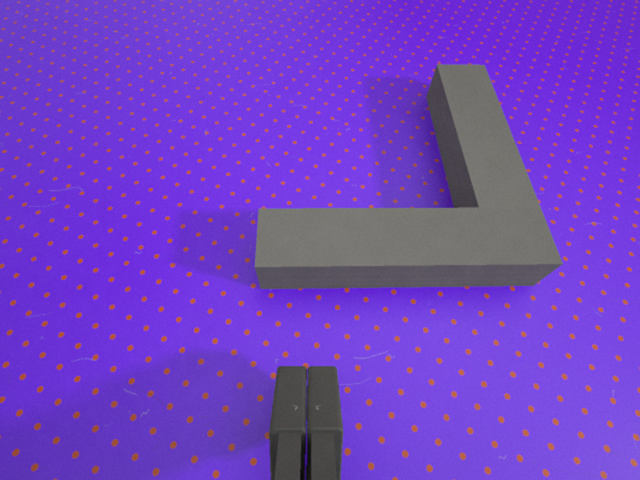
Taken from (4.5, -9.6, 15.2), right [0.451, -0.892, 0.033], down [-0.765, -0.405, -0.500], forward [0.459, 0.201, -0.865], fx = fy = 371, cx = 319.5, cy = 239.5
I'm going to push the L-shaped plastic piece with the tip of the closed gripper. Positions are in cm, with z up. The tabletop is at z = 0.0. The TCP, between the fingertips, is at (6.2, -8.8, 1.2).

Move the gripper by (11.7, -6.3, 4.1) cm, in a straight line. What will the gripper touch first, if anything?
Nothing

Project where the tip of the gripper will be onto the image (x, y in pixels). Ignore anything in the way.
(606, 156)

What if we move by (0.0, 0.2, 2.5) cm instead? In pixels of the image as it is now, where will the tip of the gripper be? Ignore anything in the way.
(300, 377)

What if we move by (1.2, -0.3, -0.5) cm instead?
(329, 368)

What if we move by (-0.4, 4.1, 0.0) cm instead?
(204, 350)
